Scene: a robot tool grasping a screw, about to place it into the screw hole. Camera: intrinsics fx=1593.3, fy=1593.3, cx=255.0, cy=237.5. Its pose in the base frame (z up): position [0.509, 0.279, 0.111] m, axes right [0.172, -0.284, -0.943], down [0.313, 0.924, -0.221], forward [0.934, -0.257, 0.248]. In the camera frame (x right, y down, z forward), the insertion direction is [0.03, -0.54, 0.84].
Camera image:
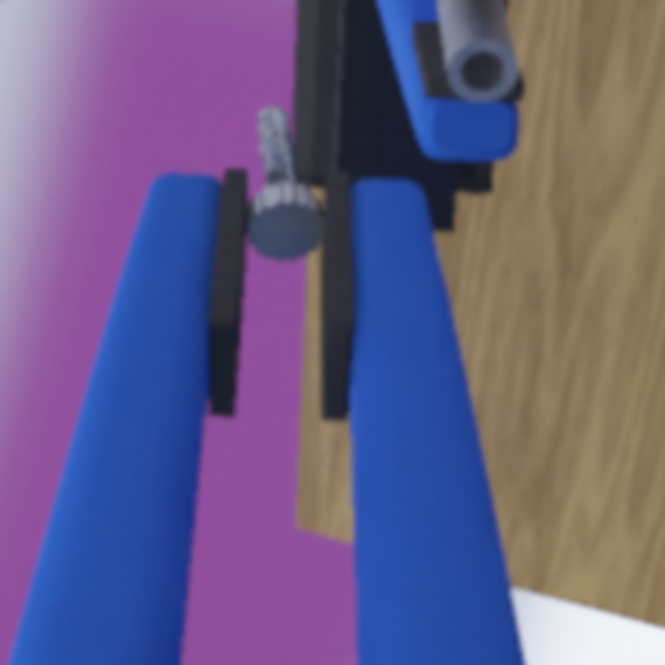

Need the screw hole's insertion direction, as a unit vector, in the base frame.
[0.62, -0.73, 0.30]

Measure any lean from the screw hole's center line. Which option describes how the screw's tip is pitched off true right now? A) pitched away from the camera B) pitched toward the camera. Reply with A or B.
B

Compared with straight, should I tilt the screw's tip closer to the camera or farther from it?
Farther from the camera.

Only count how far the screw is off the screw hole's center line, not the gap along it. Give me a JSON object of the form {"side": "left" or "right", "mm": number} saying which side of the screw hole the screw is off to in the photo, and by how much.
{"side": "left", "mm": 20.8}

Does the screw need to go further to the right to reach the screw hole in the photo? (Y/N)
Y

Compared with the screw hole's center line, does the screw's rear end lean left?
no

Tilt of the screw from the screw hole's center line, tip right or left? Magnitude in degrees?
5° left

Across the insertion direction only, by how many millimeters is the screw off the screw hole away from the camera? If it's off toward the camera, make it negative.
+2.3 mm

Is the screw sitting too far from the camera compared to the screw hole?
Yes

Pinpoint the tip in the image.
(273, 117)

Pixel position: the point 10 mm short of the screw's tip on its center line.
(280, 179)

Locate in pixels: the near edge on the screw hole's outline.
(482, 51)

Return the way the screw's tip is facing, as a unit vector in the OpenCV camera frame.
[-0.06, -0.64, 0.77]

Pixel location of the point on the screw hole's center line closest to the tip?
(484, 82)

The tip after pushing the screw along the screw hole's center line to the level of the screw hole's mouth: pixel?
(273, 106)
